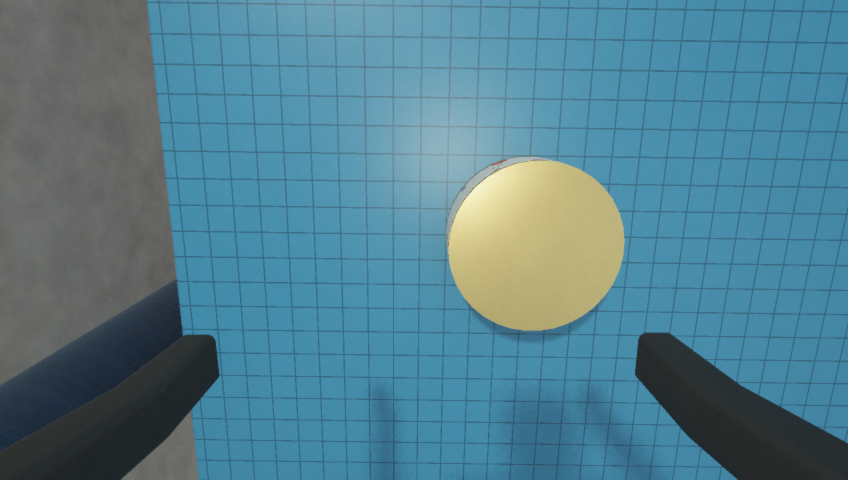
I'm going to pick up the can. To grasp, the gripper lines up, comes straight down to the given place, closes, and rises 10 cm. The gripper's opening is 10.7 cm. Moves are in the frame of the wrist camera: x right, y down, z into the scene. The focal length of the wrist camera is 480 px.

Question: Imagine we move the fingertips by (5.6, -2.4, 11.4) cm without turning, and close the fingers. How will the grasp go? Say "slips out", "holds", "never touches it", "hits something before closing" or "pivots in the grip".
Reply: holds
